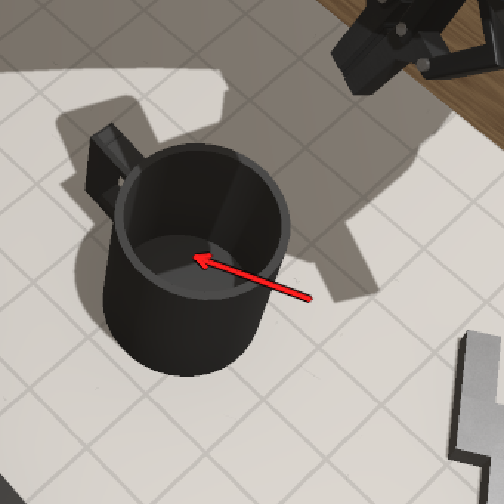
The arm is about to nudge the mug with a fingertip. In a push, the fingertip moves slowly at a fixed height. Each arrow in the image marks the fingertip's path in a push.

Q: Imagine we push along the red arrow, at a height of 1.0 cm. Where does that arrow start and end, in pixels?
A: From (309, 298) to (196, 257)

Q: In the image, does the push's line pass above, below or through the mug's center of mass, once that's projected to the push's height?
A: Above it

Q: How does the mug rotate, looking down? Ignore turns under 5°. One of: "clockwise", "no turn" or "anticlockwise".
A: anticlockwise
